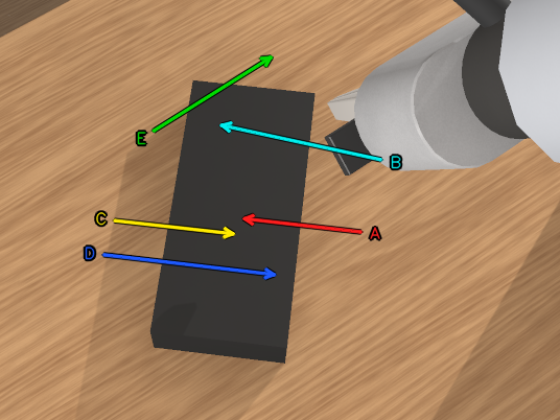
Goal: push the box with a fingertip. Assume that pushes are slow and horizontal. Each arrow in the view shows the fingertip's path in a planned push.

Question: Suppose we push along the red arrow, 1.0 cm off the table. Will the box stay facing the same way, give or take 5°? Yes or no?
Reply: Yes
